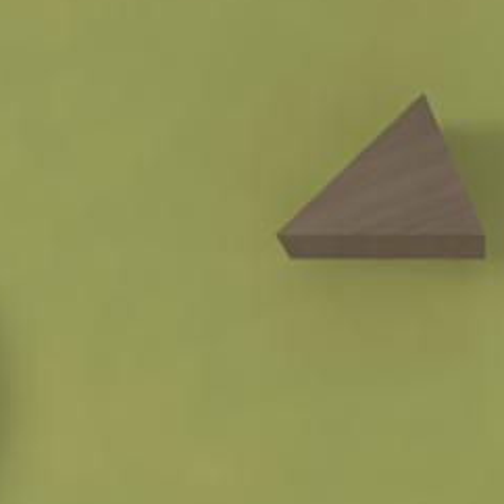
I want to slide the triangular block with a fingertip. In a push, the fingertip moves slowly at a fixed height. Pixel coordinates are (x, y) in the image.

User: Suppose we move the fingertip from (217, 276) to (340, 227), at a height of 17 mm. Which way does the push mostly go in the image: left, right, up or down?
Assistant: right

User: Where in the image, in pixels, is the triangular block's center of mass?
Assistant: (398, 200)

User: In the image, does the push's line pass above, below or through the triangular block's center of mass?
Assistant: Through it

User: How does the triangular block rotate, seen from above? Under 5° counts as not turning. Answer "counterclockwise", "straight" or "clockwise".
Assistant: straight
